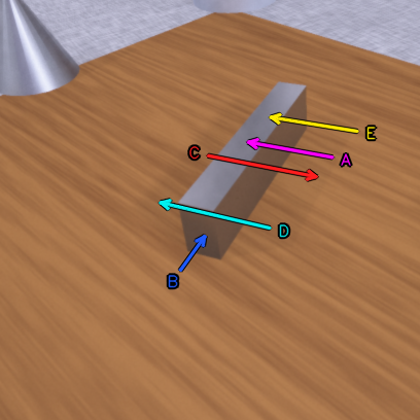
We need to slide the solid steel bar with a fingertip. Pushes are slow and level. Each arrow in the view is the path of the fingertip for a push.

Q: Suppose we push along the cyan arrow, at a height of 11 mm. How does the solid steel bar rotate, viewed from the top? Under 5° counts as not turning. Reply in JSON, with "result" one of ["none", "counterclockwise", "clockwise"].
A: {"result": "clockwise"}
